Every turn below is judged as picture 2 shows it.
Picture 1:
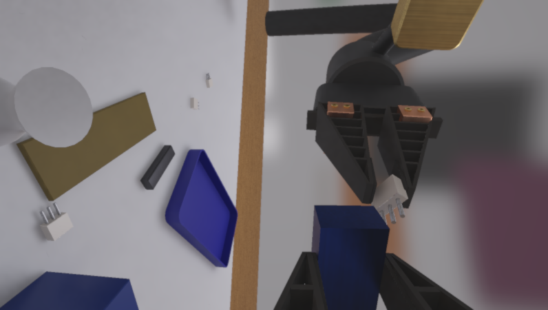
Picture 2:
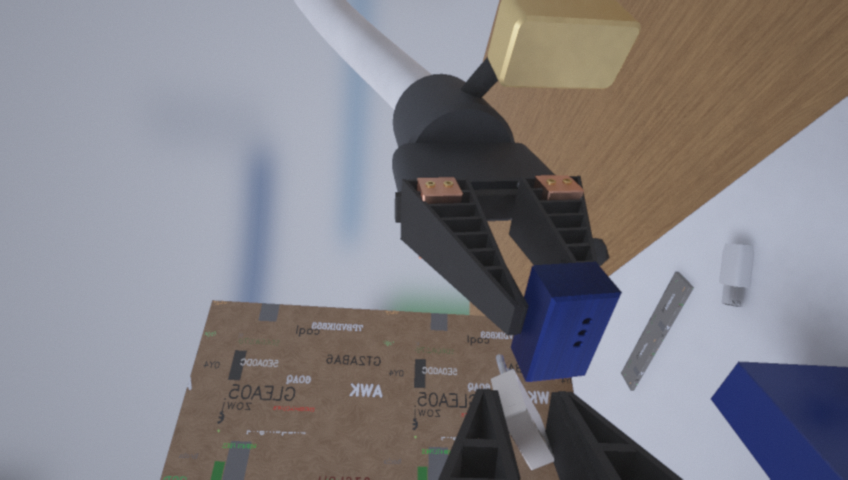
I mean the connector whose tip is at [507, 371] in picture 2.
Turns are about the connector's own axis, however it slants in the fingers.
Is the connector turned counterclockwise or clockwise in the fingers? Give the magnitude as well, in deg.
31.0° counterclockwise
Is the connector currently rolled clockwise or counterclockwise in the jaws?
counterclockwise
